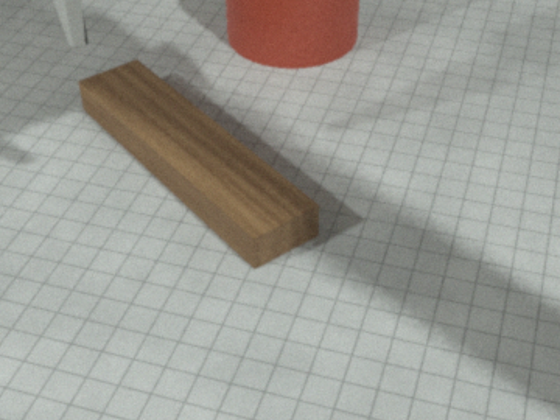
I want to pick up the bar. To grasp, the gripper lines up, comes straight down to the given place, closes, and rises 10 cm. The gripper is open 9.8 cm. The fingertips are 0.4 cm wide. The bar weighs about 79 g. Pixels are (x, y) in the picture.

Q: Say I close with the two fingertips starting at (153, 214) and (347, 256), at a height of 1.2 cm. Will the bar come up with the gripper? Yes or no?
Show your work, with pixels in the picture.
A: Way in: clear.
The fingers overlap it by 0.7 cm from their tips.
They meet a corner or a slope.
That's too steep for friction to hold.
Answer: No
